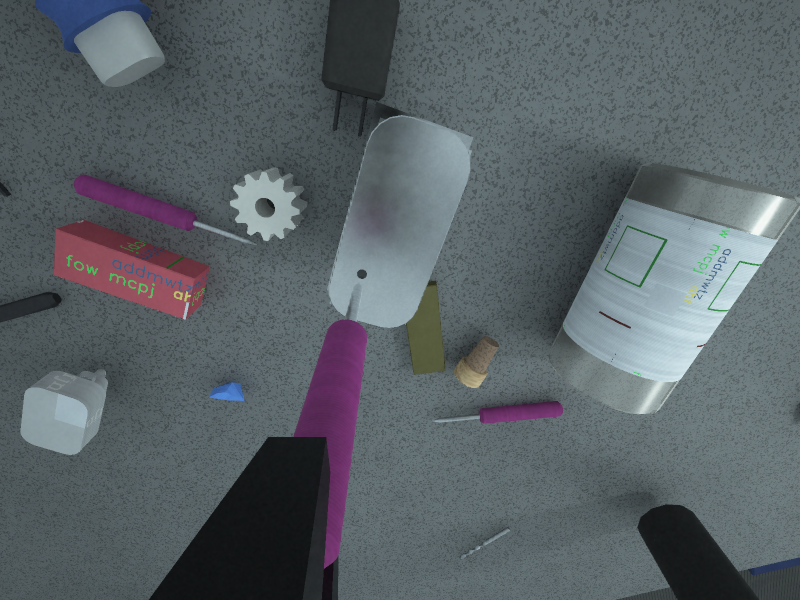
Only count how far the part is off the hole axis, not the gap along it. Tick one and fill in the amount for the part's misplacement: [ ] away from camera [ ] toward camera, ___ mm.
Toward camera, 2.0 mm
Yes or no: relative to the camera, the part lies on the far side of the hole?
No
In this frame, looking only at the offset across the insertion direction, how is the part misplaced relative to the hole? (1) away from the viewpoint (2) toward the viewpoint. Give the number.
2
